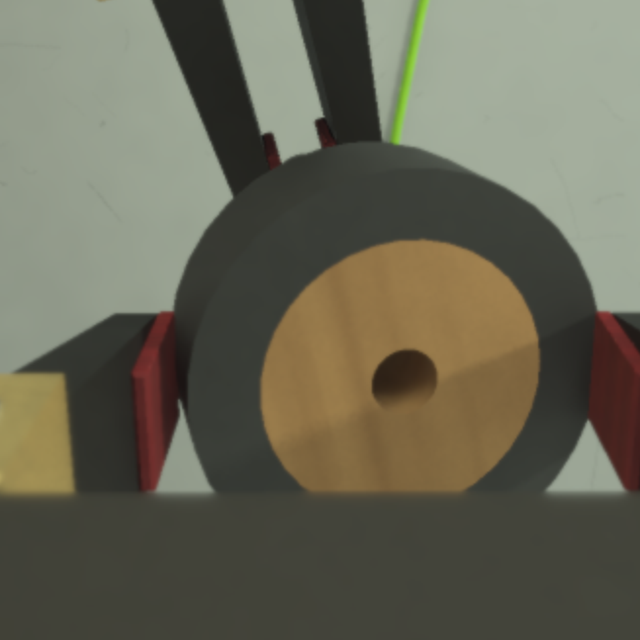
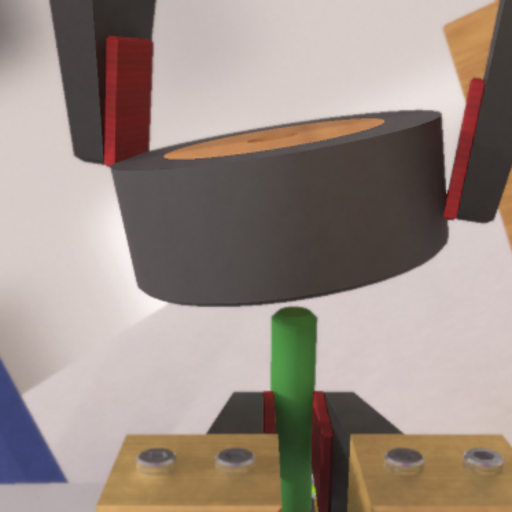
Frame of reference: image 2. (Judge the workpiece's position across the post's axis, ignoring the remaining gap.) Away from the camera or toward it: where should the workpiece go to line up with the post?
Toward it
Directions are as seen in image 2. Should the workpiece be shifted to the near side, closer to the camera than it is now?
Yes
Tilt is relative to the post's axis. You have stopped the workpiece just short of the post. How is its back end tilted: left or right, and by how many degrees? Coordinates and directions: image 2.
Left, 9°
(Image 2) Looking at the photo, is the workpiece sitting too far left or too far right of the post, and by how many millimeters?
Too far left, 0.9 mm
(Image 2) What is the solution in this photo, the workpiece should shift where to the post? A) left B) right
B
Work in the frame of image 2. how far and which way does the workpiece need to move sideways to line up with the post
0.9 mm right
